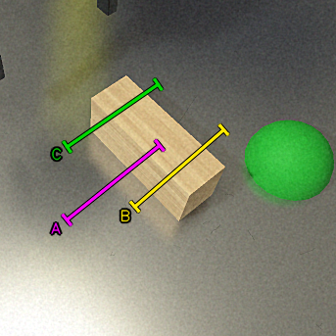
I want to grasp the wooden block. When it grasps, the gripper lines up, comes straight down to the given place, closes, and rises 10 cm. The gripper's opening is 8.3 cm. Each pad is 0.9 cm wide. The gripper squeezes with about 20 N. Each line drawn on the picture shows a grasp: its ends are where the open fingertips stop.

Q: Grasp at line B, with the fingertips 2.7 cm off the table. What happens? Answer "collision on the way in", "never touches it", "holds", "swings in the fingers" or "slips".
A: holds
